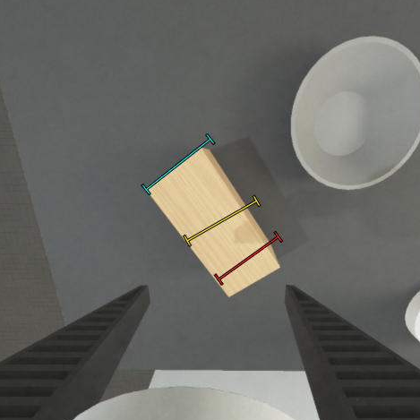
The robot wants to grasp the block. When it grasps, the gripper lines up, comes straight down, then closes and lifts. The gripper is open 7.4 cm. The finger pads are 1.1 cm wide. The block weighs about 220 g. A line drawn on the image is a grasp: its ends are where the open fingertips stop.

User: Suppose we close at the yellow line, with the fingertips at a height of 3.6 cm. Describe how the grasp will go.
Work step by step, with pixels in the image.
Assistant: Open fingertips: [187, 240] and [256, 200]
Way in: clear.
The fingers overlap it by 2.5 cm from their tips.
Width at the pads: 5.3 cm
Once gripped, the pads press on it head-on.
Weight: about 220 g
Center of mass: [218, 221], 0.2 cm horizontally from the middle of where it's gripped
The pads can hold that.
Answer: It's held firmly, and lifts cleanly.
